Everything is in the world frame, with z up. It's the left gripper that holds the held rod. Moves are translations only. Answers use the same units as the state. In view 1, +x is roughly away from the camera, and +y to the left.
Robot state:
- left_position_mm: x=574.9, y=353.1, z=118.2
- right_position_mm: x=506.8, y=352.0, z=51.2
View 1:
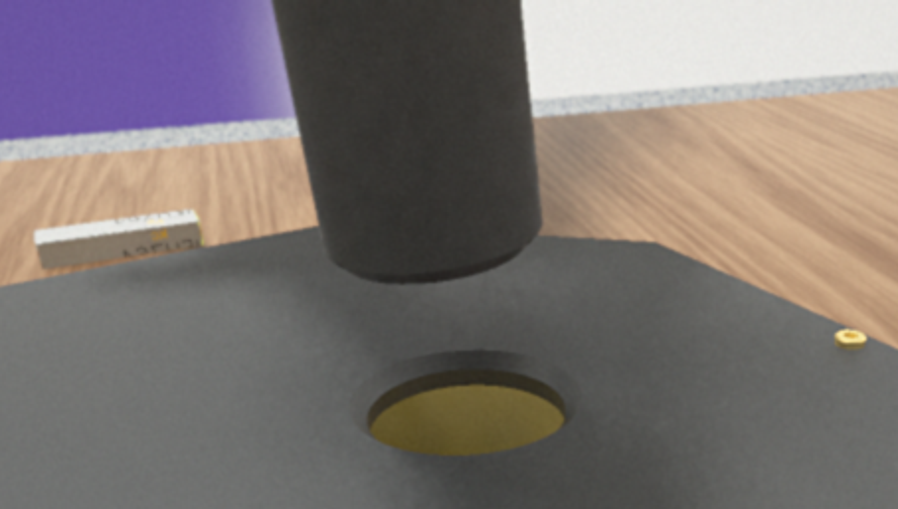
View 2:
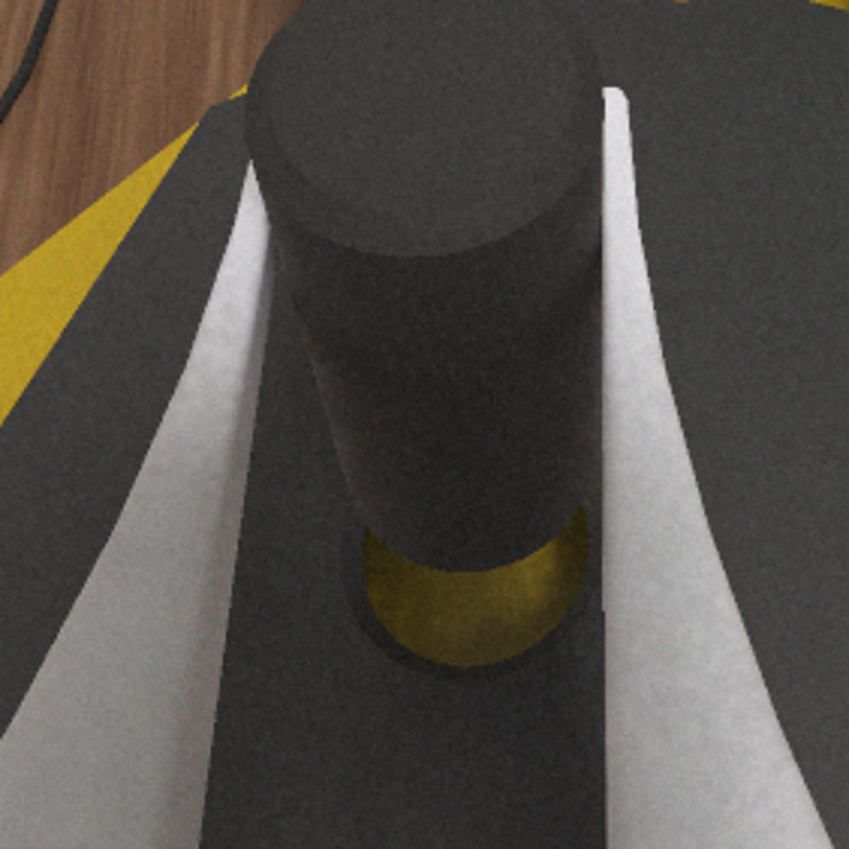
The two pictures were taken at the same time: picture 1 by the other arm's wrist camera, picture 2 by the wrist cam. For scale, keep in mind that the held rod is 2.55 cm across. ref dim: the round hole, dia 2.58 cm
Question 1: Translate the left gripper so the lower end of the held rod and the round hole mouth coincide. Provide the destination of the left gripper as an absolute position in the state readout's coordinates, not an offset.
x=576.8, y=350.9, z=97.9
